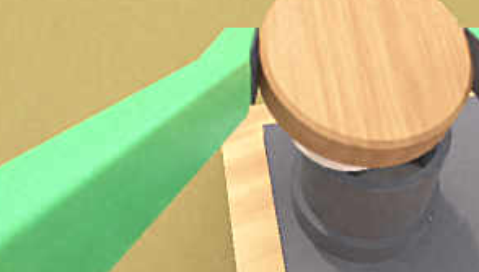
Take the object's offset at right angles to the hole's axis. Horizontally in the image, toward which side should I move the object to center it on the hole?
The right.
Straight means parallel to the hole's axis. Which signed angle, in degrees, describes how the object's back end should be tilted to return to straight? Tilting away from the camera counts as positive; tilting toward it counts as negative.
+3°
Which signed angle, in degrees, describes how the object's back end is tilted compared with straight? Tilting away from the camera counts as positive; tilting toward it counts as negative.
-3°
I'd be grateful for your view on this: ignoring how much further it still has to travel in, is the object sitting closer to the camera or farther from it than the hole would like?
closer
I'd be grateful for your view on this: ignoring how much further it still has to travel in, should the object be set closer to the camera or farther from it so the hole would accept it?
farther
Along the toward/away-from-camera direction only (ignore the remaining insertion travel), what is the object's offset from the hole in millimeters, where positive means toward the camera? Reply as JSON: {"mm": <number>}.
{"mm": 4.0}
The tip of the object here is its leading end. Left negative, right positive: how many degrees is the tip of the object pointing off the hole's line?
-6°
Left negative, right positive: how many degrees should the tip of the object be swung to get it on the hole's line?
6°
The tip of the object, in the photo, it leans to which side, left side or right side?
left
